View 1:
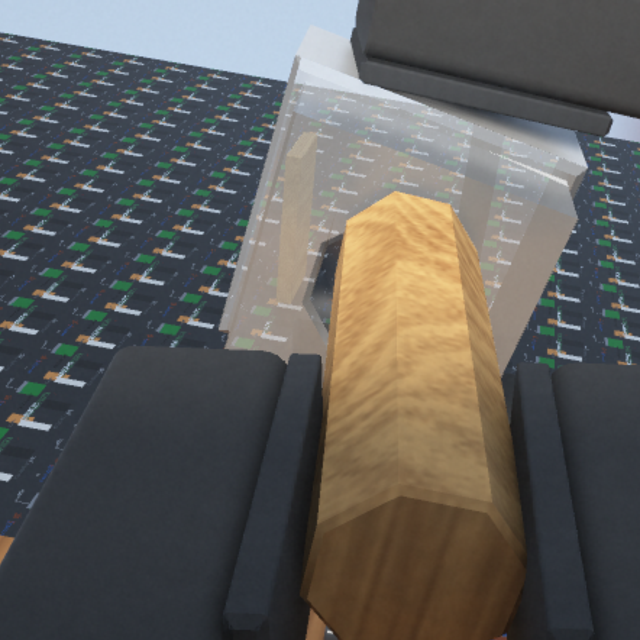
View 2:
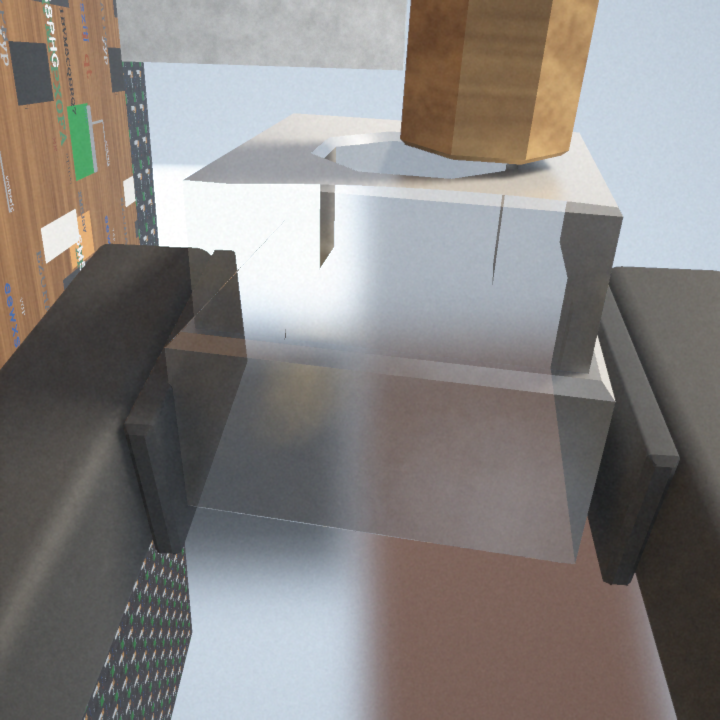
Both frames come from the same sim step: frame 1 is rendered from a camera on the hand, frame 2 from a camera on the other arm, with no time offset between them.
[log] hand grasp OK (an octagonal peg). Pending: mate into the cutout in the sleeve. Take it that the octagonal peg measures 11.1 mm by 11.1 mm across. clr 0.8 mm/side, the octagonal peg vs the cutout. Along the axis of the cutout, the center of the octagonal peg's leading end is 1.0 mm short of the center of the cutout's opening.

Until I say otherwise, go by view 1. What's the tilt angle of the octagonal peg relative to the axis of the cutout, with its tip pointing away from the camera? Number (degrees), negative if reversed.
1
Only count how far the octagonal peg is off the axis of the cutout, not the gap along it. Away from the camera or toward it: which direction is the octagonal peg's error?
Toward the camera.
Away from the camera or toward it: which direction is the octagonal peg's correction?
Away from the camera.
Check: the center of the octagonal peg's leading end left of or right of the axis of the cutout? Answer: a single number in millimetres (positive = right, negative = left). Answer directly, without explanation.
1.3
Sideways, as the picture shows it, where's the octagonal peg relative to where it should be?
Too far right
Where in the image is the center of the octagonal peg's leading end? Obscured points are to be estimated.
(405, 260)
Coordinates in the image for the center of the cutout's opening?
(387, 299)
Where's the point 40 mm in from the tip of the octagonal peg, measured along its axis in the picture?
(415, 552)
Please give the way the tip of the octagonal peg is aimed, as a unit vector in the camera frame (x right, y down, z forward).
[0.01, -0.59, 0.81]
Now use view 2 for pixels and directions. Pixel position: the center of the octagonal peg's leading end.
(480, 142)
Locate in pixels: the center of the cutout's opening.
(416, 151)
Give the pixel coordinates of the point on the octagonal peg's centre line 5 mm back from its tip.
(491, 64)
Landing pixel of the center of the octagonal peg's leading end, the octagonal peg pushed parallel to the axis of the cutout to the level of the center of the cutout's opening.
(478, 156)
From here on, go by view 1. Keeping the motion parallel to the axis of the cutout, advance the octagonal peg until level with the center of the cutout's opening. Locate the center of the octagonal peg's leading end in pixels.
(406, 255)
